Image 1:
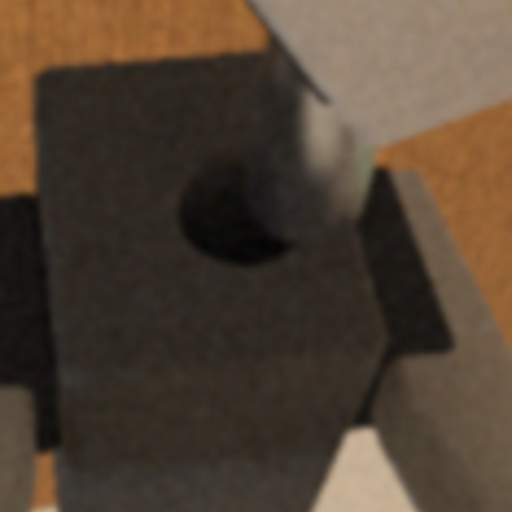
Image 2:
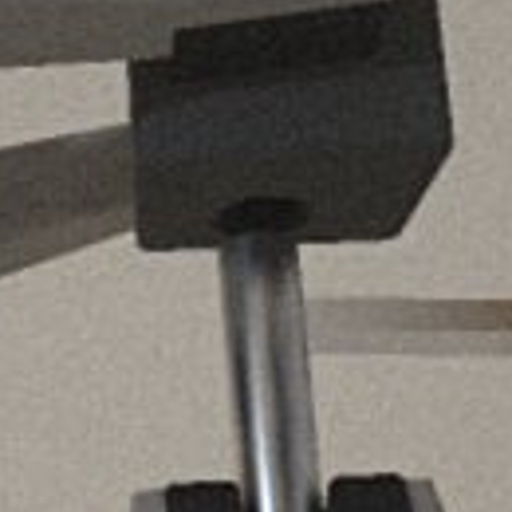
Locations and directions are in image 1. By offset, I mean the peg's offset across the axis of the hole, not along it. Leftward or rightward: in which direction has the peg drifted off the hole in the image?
Rightward
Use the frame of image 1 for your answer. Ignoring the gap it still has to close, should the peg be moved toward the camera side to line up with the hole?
Yes
